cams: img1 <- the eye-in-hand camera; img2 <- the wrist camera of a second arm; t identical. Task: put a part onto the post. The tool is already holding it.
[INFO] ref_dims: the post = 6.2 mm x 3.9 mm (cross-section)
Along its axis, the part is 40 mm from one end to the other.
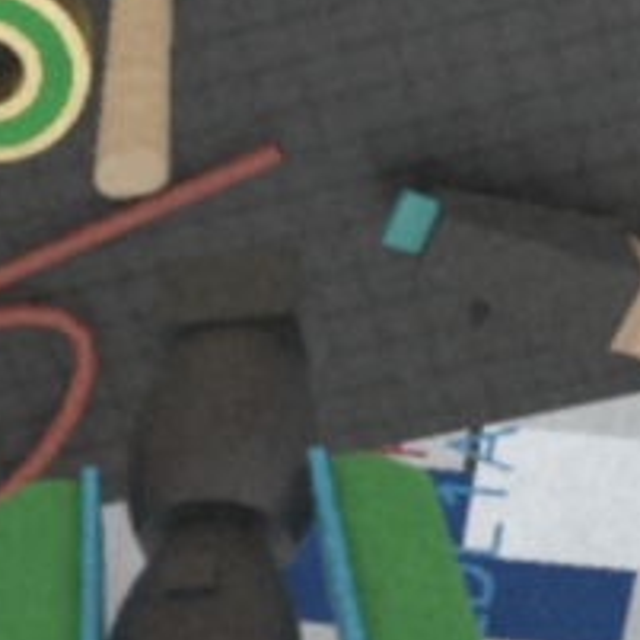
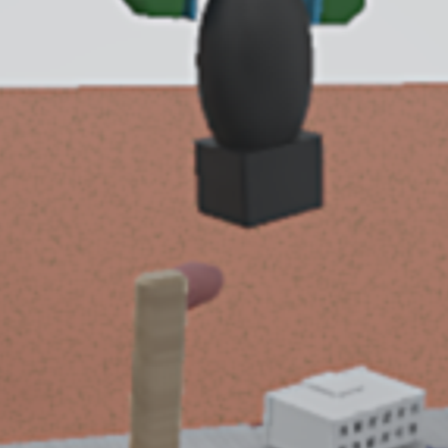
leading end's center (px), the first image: (242,298)
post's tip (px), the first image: (131,179)
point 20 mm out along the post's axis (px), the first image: (121,338)
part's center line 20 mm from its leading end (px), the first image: (220,497)
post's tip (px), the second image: (161,274)
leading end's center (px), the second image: (260,210)
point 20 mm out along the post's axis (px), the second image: (169,93)
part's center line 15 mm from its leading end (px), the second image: (255,73)
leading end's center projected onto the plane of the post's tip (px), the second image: (256,282)
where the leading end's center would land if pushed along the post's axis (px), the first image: (238,238)

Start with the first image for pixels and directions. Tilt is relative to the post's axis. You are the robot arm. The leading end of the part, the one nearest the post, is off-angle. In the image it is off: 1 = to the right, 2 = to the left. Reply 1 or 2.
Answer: 1

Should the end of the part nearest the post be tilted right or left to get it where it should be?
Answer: left

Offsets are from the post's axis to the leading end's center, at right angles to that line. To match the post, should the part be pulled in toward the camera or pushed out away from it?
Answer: Pulled in

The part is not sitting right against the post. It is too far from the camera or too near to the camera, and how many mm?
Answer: Too far from the camera, by 5.5 mm.

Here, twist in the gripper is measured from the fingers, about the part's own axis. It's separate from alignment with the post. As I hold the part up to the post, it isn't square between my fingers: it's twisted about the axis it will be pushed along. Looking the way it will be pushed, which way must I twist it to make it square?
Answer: Clockwise

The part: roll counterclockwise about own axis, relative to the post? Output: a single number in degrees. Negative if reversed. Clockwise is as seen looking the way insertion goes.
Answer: 1.7

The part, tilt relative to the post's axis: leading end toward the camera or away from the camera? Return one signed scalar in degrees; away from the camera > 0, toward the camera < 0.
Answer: -1.3
